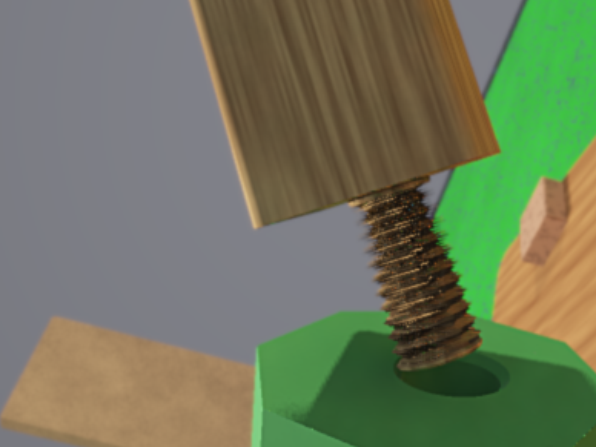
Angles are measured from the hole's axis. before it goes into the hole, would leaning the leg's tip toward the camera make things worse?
yes
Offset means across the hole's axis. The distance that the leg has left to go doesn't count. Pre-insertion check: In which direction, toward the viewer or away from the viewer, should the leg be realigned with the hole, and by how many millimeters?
Away from the viewer, 1.3 mm
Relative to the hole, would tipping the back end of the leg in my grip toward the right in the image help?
Yes
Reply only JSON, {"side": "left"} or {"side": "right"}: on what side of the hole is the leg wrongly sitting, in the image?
{"side": "left"}
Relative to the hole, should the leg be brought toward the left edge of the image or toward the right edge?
It should be brought toward the right edge.
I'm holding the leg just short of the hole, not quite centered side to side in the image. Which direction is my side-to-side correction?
Rightward.
